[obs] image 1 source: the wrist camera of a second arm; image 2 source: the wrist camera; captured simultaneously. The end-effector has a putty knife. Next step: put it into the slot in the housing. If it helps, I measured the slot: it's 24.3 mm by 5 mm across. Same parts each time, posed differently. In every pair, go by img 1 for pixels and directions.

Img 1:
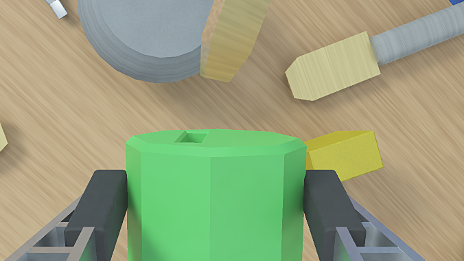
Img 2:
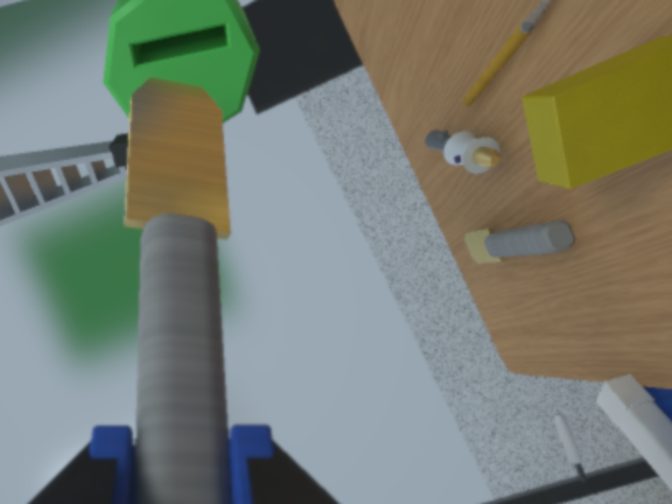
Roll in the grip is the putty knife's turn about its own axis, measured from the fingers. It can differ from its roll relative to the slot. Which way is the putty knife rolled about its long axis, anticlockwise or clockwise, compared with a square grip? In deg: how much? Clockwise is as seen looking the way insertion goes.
clockwise, 14°
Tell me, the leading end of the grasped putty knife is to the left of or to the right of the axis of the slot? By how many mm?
right, 5 mm
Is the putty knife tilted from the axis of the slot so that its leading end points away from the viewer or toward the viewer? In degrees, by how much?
away, 4°
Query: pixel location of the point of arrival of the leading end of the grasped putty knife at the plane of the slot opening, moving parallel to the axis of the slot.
(214, 137)
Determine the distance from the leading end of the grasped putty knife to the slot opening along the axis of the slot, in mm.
13 mm

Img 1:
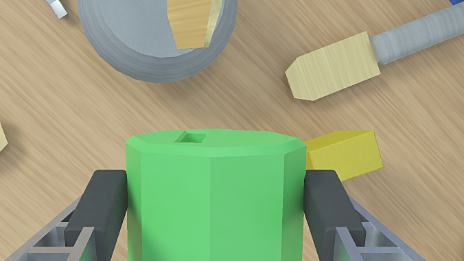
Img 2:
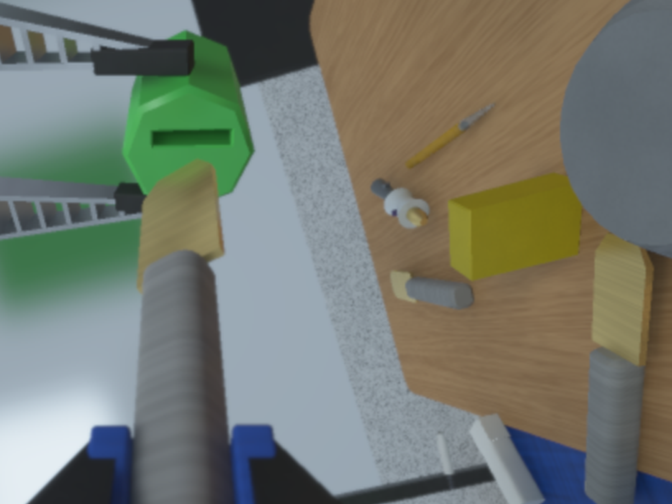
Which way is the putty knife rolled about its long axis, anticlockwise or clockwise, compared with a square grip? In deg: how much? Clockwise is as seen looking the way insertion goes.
anticlockwise, 31°
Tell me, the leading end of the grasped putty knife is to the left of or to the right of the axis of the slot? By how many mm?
0 mm
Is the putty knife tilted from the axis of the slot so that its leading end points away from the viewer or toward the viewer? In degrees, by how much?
0°
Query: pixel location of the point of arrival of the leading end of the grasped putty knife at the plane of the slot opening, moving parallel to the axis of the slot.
(192, 138)
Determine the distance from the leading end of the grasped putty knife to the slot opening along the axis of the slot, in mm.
20 mm

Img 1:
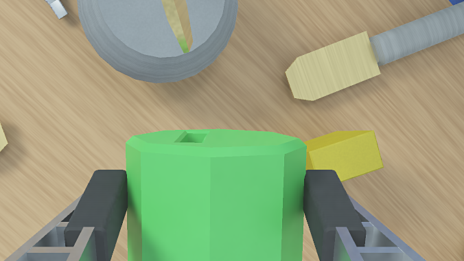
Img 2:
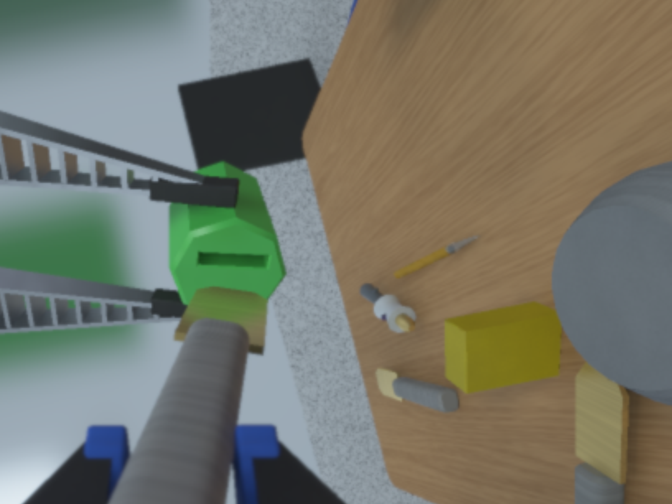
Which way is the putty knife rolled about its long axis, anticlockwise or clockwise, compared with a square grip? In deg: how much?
clockwise, 7°
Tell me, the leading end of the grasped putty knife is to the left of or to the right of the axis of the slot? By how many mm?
left, 1 mm
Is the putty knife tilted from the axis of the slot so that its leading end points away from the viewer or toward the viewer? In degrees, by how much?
away, 11°
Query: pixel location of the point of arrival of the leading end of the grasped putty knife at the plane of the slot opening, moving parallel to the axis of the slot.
(188, 136)
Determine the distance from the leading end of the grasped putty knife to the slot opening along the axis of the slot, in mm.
20 mm

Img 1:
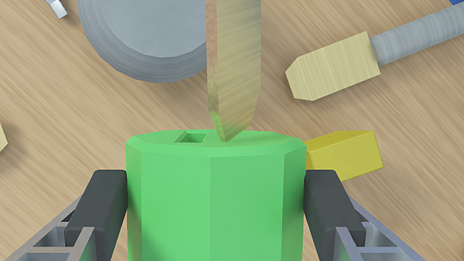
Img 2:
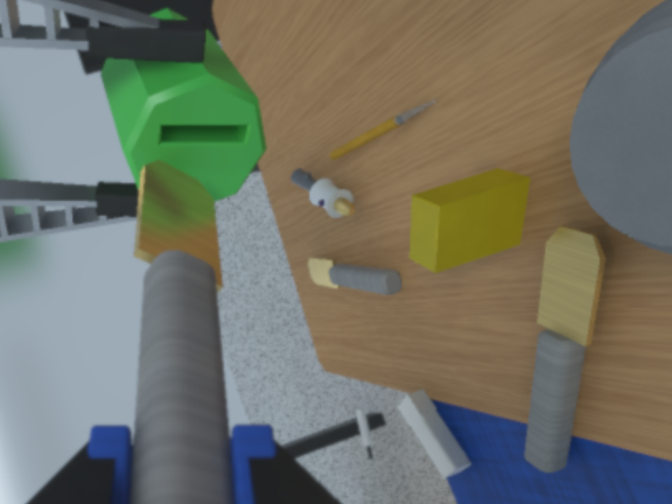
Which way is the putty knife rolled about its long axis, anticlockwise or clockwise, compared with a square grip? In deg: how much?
clockwise, 31°
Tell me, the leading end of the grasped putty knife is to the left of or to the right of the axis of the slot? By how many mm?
right, 10 mm
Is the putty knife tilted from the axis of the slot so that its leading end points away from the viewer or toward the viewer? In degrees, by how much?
away, 12°
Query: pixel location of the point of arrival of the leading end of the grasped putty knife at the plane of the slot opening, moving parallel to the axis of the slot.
(236, 140)
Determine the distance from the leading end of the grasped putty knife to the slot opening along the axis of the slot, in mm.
2 mm
